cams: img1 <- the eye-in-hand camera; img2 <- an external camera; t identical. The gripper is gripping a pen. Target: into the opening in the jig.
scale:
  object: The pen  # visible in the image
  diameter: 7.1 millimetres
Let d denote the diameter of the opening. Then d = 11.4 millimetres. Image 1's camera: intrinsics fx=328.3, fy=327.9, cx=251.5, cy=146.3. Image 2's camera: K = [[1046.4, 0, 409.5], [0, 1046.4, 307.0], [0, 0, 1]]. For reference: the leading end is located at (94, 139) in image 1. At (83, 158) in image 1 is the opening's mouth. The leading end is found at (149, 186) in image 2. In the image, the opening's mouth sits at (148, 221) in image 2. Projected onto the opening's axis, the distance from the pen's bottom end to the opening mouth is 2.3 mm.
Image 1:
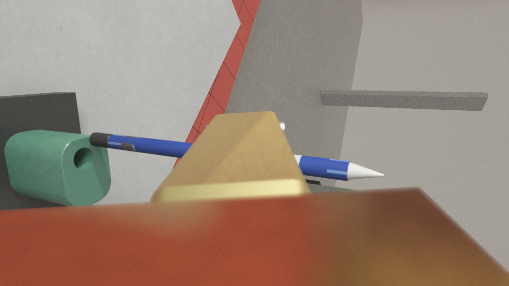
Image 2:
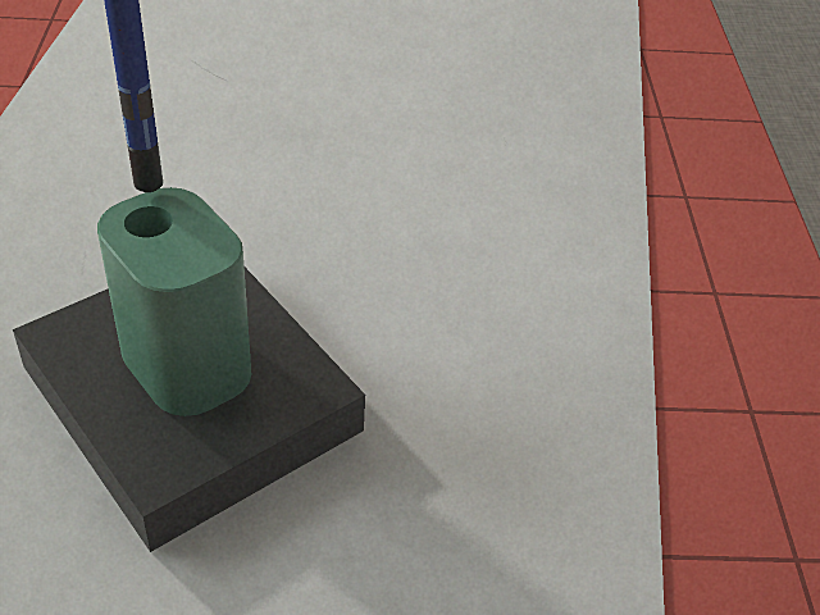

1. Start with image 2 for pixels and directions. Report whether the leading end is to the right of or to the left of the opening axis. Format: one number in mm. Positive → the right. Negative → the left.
1.4
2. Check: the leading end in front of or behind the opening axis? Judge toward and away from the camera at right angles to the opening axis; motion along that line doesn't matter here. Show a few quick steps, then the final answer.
Image 2: leading end at (149, 186), opening at (148, 221)
Image 1: leading end at (94, 139), opening at (83, 158)
Let g be the gap along the axis, d the offset away from image 2's camera, and s the offset to the right in image 2
s ≈ 1.4 mm
In image 2 it looks 8.6 mm out along the axis: 0.76 g + 0.65 d = 8.6
In image 1 it looks -10.5 mm across the axis (down is positive): -1.0 d + 0.02 s = -10.5
Solving: g = 2.3 mm, d = 10.5 mm
So: behind
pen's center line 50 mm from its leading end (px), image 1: (174, 149)
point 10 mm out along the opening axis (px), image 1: (98, 160)
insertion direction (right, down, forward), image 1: [-0.91, -0.09, 0.41]
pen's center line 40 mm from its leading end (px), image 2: (127, 42)
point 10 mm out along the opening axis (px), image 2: (143, 189)
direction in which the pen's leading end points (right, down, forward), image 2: [-0.06, 0.70, 0.72]
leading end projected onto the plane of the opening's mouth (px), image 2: (150, 193)
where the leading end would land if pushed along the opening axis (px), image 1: (90, 138)
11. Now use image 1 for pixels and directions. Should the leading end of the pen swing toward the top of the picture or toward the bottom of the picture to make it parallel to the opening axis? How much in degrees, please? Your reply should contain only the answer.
down, 1°
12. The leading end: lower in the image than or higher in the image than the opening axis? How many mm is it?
higher, 10.5 mm
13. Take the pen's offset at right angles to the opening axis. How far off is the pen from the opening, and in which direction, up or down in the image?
10.5 mm up
